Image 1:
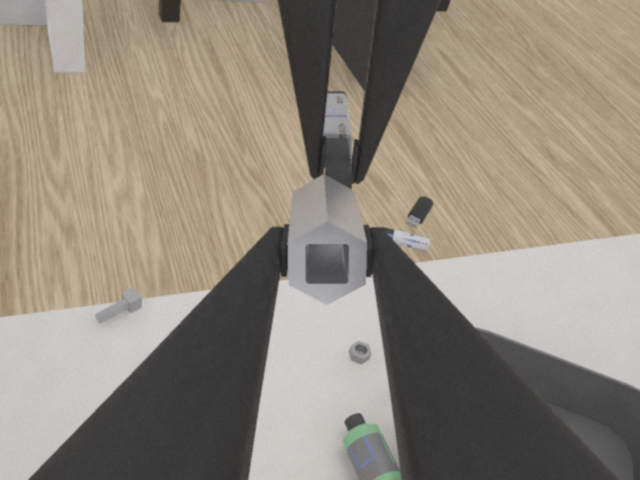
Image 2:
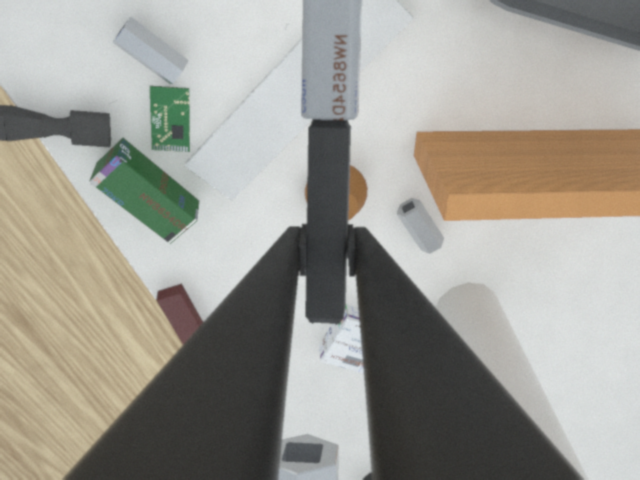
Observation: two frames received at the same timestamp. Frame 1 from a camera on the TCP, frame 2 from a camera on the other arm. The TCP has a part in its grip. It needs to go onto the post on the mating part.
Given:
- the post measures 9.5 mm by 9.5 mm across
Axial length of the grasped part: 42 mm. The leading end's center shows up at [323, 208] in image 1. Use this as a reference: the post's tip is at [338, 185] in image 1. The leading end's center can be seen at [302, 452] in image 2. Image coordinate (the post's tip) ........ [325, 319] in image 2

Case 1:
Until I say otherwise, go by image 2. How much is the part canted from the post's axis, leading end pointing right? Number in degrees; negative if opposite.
-1

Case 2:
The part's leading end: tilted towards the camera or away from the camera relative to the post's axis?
Away

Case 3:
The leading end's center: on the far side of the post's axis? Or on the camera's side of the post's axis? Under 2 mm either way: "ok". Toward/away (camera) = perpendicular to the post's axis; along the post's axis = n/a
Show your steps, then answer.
Image 2: leading end at [302, 452], post at [325, 319]
Image 1: leading end at [323, 208], post at [338, 185]
Let g be the gap along the axis, d the offset away from image 2's camera, and s the offset to the right in image 2
s ≈ -5.1 mm
In image 2 it looks 34.1 mm out along the axis: 0.94 g - 0.35 d - 0.01 s = 34.1
In image 1 it looks 6.5 mm out along the axis: 0.3 g + 0.94 d + 0.15 s = 6.5
Solving: g = 34.9 mm, d = -3.4 mm
So: Camera's side
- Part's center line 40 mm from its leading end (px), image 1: [327, 260]
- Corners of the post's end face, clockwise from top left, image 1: [326, 174], [349, 174], [349, 196], [326, 195]
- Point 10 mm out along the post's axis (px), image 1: [338, 194]
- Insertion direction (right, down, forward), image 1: [0.01, -0.37, 0.93]
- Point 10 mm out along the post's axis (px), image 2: [324, 356]
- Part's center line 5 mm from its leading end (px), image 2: [302, 470]
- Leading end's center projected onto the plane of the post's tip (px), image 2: [304, 324]
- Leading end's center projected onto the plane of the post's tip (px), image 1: [324, 173]

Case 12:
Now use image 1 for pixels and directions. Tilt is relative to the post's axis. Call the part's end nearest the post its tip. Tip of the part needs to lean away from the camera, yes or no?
No

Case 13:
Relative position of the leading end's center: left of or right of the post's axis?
Left

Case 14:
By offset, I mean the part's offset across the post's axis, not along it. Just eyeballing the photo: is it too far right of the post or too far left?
It's too far left.
